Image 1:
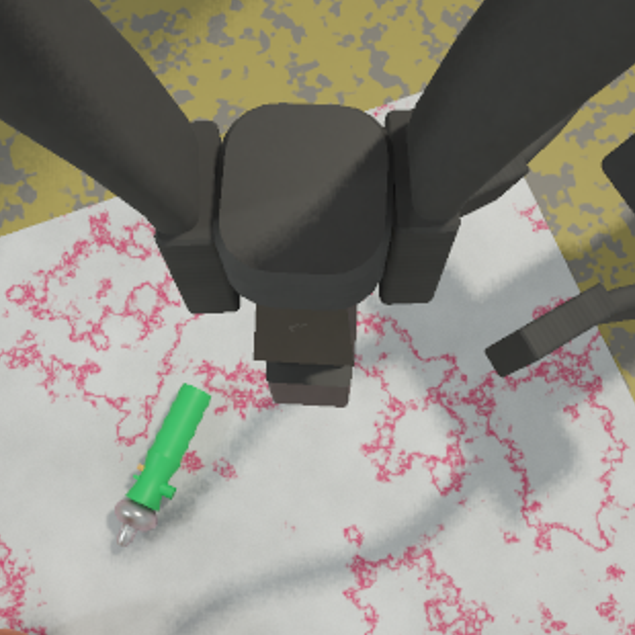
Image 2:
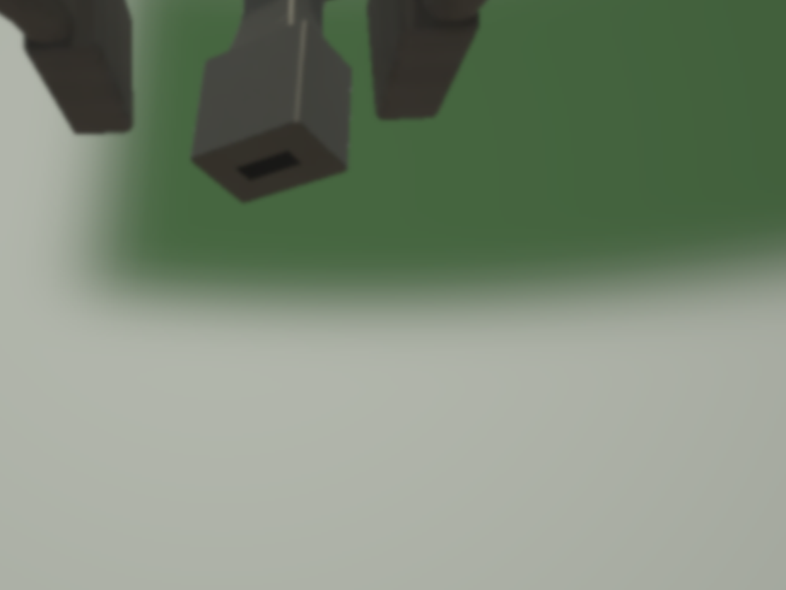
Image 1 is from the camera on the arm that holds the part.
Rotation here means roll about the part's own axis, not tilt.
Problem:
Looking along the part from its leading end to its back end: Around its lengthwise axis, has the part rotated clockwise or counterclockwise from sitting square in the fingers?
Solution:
Counterclockwise

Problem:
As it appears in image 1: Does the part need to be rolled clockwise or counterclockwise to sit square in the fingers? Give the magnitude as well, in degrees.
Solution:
Counterclockwise, 6°

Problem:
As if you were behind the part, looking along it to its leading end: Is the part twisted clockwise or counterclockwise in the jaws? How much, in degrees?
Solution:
Clockwise, 6°

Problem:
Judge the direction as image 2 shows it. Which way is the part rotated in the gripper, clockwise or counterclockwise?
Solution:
Counterclockwise
